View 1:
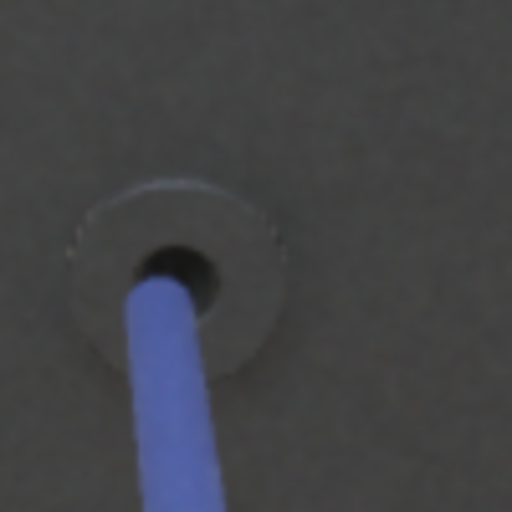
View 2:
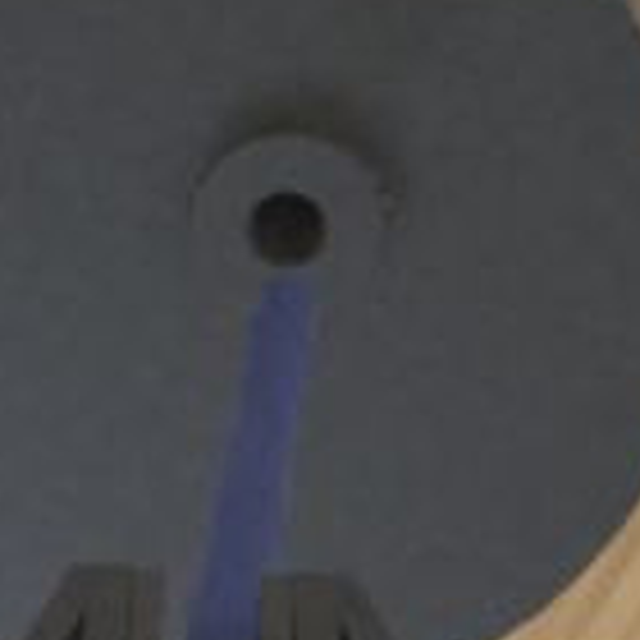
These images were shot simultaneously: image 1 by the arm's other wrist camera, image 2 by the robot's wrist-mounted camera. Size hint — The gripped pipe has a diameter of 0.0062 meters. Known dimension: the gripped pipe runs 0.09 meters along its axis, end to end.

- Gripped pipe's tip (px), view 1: (158, 310)
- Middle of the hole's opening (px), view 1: (177, 287)
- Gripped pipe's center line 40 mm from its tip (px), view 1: (183, 503)
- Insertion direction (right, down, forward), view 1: [-0.01, -0.48, 0.88]
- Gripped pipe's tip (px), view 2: (287, 303)
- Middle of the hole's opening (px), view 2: (287, 228)
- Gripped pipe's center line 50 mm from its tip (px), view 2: (241, 549)
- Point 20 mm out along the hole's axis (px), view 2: (284, 306)
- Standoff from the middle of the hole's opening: 12 mm
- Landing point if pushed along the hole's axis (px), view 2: (288, 256)
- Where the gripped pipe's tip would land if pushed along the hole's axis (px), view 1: (159, 260)

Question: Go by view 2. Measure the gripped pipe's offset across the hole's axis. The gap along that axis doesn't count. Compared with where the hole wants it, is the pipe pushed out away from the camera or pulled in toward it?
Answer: Pushed out

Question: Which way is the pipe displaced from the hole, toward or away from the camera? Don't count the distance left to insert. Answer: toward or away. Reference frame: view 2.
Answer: away

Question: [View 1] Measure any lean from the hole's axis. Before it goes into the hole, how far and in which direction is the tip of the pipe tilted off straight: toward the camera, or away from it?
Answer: 1.5° away from the camera
